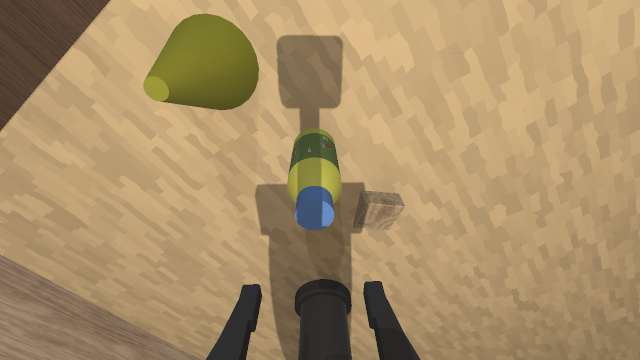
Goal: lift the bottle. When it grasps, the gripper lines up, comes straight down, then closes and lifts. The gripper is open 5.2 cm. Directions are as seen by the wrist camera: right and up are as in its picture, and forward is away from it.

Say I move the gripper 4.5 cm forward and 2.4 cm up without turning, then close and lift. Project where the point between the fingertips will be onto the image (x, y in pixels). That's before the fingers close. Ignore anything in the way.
[314, 225]

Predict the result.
The fingers miss it, and close on air.

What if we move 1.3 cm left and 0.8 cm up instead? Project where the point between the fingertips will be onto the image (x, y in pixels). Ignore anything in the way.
[286, 272]

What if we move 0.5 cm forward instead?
[312, 284]

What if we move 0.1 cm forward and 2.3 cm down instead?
[312, 332]

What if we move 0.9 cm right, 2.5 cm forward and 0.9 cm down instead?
[328, 286]

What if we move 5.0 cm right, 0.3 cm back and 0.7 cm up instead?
[411, 277]

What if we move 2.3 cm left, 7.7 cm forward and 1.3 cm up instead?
[286, 232]

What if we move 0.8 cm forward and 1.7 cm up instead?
[313, 251]

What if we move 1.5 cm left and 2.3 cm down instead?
[283, 333]
